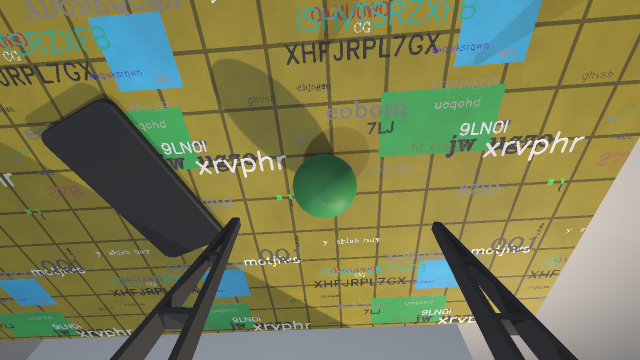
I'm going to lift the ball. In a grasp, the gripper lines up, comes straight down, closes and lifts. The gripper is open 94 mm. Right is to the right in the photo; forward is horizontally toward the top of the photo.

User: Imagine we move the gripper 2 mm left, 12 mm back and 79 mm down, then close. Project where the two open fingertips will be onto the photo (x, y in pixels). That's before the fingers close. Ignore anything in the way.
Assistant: (267, 166) and (389, 169)

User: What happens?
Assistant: A finger catches its edge, and pushes it aside.
